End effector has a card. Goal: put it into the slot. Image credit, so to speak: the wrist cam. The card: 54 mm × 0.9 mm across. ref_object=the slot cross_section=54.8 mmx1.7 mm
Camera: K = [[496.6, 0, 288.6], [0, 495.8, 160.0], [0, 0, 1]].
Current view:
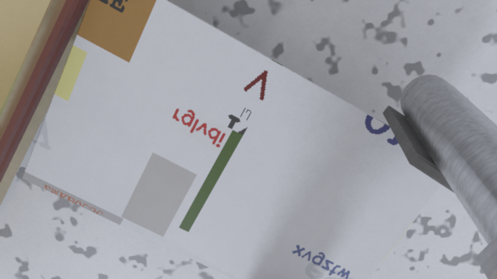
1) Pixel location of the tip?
[59, 80]
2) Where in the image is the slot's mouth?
[39, 88]
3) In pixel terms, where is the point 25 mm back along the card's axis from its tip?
[164, 134]
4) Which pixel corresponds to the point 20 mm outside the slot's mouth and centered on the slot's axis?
[121, 135]
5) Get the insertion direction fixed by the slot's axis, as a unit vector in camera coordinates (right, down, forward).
[-0.83, -0.51, -0.23]
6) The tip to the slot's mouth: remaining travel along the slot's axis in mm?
3 mm
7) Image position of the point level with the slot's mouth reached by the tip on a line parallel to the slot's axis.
[45, 72]
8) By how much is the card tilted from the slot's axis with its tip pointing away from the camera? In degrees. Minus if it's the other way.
4.0
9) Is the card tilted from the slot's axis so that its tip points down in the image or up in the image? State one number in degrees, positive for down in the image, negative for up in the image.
3.0
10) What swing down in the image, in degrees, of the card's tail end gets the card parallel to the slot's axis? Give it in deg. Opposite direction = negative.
3.0
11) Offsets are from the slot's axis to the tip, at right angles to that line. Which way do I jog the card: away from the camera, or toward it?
away
